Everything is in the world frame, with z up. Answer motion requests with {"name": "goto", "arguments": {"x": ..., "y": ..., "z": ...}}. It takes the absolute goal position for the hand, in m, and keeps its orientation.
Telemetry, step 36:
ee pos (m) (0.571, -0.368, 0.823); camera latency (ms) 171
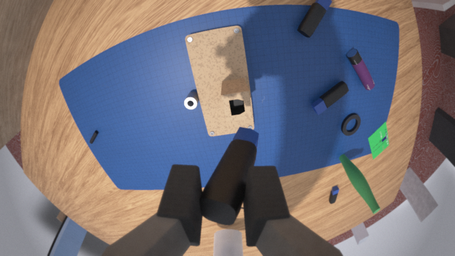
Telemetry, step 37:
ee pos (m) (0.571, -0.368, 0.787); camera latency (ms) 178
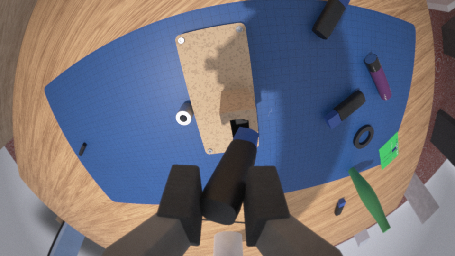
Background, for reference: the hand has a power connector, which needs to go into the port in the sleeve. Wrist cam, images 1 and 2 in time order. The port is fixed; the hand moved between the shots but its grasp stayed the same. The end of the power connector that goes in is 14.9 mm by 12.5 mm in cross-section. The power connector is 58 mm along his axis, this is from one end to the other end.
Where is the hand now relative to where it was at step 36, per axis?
(0.000, 0.000, -0.036)

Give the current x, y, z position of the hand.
(0.571, -0.368, 0.787)
